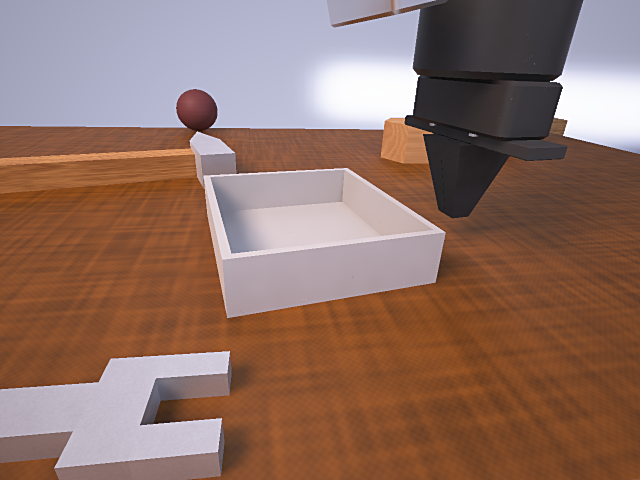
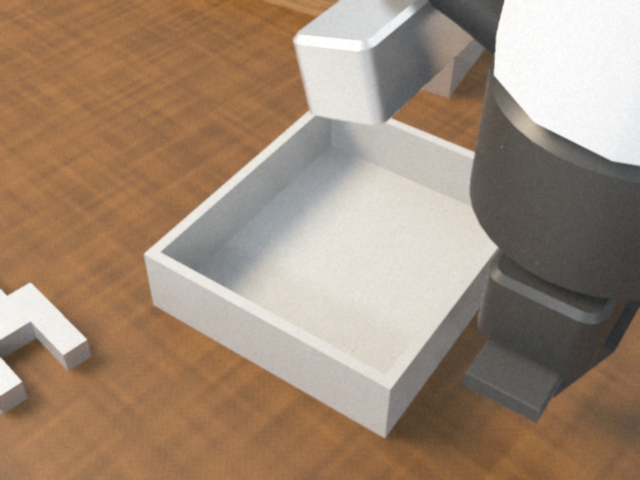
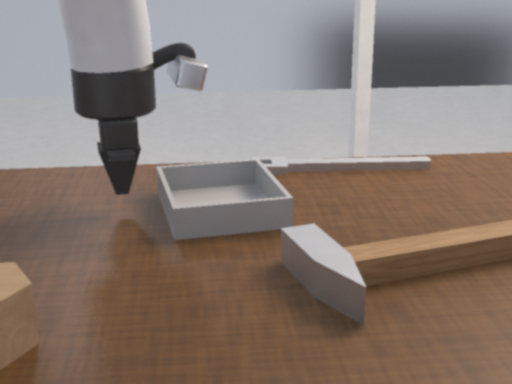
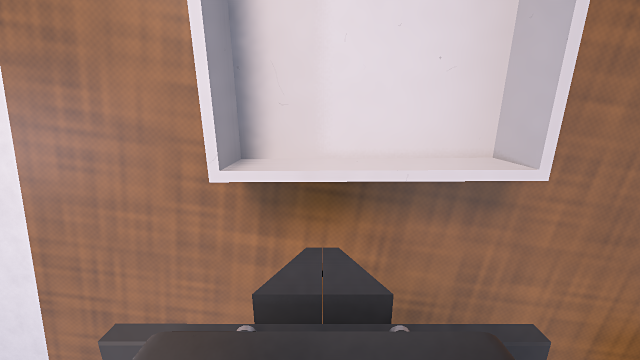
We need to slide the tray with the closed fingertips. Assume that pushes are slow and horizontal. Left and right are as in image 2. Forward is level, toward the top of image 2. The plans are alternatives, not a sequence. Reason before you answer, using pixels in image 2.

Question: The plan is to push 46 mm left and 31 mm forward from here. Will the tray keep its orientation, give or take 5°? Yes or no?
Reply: Center of mass: (352, 251)
Path: (545, 376) to (399, 303)
Looking along the push, its line passes 20 mm left of the center of mass.
Pushing on the left turns it clockwise.
Answer: No

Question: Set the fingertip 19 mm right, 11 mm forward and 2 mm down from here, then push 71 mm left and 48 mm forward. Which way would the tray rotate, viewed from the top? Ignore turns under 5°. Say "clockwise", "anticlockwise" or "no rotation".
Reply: Center of mass: (352, 251)
Path: (595, 354) to (379, 250)
The line of the push goes through the center of mass.
That leaves almost no lever to turn it.
Answer: no rotation

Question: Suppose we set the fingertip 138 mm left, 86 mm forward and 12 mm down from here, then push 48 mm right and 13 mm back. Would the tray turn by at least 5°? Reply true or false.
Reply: Center of mass: (352, 251)
Path: (162, 219) to (278, 242)
The line of the push goes through the center of mass.
That leaves almost no lever to turn it.
Answer: false

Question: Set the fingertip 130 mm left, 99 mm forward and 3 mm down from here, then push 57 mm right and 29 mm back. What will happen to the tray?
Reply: Center of mass: (352, 251)
Path: (183, 181) to (322, 231)
Looking along the push, its line passes 1 mm right of the center of mass.
That leaves almost no lever to turn it.
Answer: It slides along with almost no turn.

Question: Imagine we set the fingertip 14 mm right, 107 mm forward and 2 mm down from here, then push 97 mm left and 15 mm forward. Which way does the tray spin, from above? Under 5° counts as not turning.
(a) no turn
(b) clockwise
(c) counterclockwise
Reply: Center of mass: (352, 251)
Path: (532, 168) to (298, 144)
Looking along the push, its line passes 53 mm right of the center of mass.
Pushing on the right turns it counterclockwise.
Answer: c

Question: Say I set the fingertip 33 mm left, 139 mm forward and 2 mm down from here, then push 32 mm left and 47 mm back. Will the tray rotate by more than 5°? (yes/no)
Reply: Center of mass: (352, 251)
Path: (413, 122) to (343, 193)
Looking along the push, its line passes 17 mm right of the center of mass.
Pushing on the right turns it counterclockwise.
Answer: yes

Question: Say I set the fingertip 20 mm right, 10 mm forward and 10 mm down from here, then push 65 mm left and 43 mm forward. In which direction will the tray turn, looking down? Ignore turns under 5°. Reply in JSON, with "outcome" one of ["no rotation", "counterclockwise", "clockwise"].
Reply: Center of mass: (352, 251)
Path: (592, 369) to (396, 275)
Looking along the push, its line passes 1 mm left of the center of mass.
That leaves almost no lever to turn it.
Answer: {"outcome": "no rotation"}
